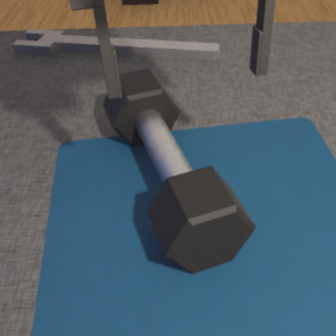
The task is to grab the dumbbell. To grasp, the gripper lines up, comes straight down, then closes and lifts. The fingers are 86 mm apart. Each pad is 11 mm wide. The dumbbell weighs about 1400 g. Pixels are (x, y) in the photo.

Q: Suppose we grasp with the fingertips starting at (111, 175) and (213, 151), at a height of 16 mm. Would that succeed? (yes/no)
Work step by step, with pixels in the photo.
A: Way in: clear.
The fingers overlap it by 24 mm from their tips.
Width at the pads: 24 mm
Once gripped, the pads press on it head-on.
Weight: about 1400 g
Center of mass: (166, 155), 4 mm horizontally from the middle of where it's gripped
The pads can hold that.
Answer: yes
